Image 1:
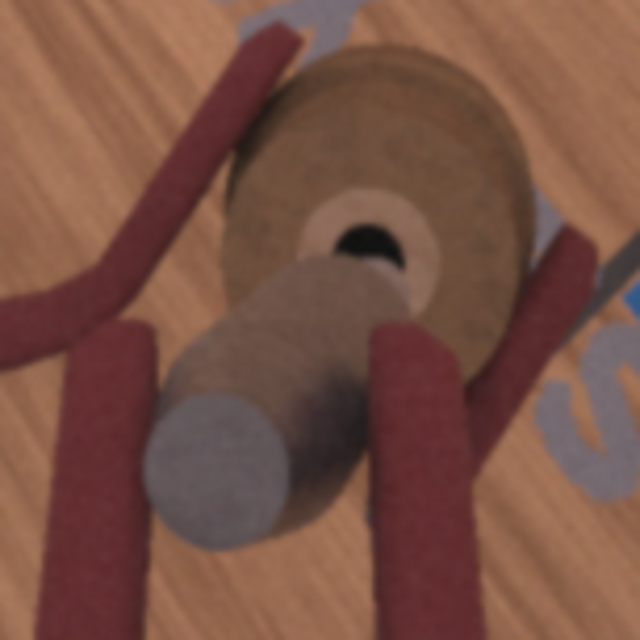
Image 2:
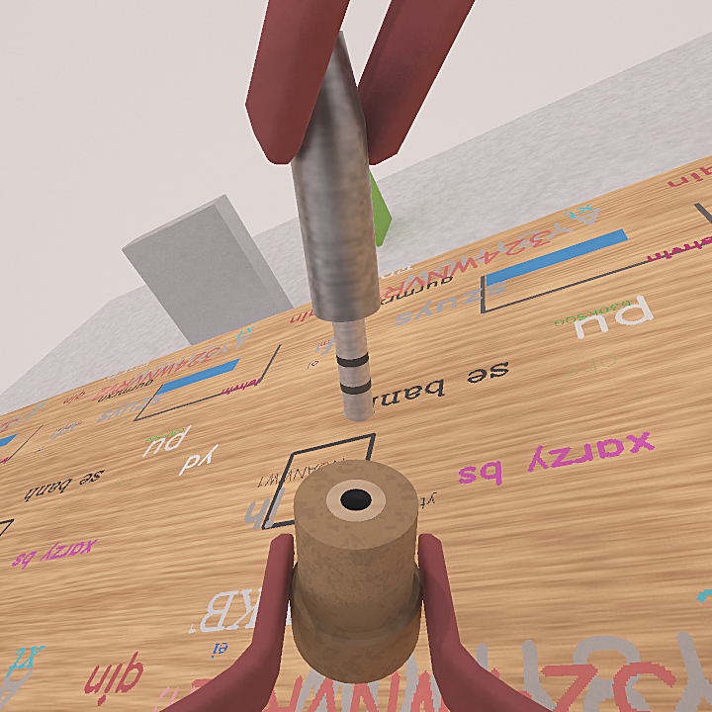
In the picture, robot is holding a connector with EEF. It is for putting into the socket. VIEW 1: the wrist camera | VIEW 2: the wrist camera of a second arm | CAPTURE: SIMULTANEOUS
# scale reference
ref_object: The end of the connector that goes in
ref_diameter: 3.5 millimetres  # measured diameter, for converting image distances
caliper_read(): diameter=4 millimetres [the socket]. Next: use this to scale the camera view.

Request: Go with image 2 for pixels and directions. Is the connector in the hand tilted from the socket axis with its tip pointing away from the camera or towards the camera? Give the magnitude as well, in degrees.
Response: Away, 1°
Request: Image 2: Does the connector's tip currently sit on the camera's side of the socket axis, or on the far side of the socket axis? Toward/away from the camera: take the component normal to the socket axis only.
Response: Far side
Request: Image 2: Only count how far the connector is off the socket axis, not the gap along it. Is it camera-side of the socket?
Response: No.
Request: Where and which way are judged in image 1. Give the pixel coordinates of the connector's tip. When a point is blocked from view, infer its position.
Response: (375, 294)
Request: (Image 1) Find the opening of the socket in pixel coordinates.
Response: (367, 261)
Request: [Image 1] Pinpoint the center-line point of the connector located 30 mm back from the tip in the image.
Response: (264, 417)
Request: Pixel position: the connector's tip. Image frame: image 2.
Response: (359, 416)
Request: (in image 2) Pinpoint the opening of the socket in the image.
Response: (356, 499)
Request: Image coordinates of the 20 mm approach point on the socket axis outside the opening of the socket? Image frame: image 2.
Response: (356, 362)
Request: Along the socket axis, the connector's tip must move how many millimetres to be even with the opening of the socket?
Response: 12.2 mm
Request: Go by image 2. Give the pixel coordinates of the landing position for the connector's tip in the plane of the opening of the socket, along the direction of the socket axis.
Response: (359, 494)
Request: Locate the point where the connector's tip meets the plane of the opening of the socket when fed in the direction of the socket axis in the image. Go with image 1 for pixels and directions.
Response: (384, 250)
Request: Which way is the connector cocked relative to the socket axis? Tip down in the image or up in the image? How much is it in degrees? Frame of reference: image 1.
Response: Down, 3°
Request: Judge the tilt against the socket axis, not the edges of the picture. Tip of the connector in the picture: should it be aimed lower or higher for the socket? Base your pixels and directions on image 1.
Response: higher
